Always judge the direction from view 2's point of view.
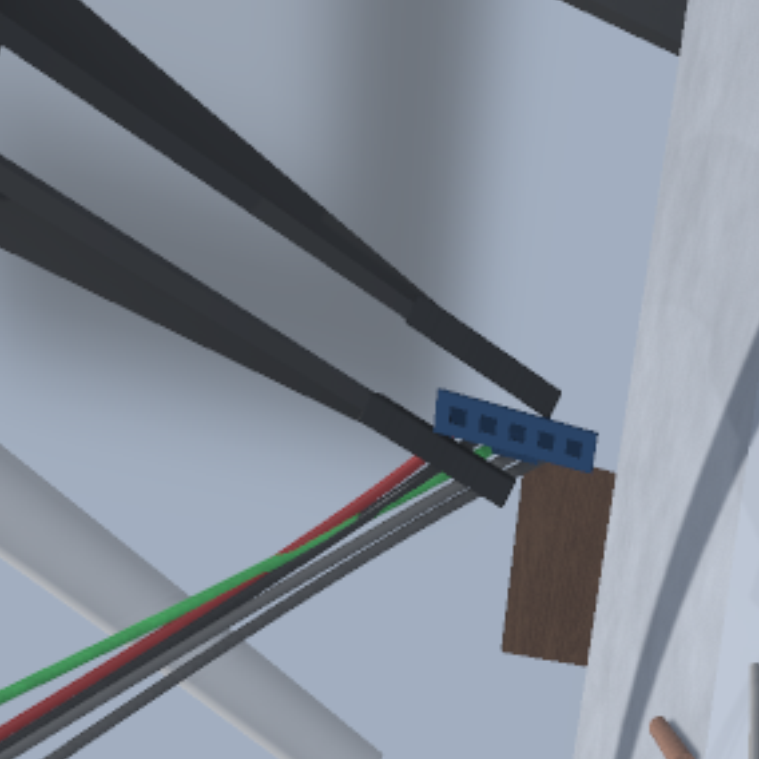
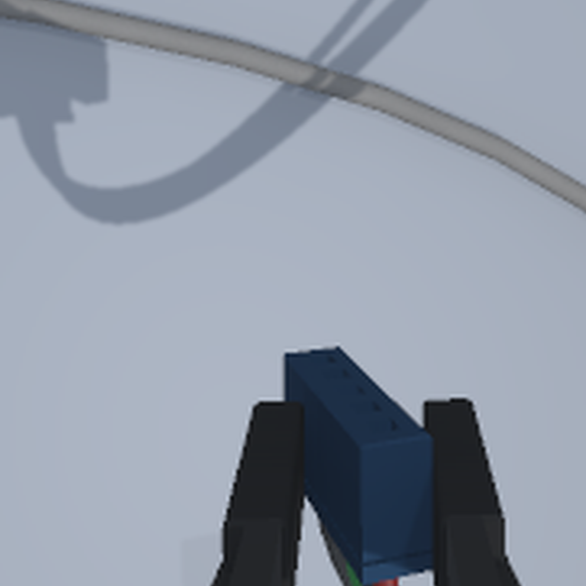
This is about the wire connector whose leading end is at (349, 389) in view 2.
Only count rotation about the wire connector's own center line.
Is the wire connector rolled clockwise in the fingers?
no
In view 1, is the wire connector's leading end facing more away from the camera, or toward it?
toward
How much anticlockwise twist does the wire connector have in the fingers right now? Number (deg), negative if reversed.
19.3
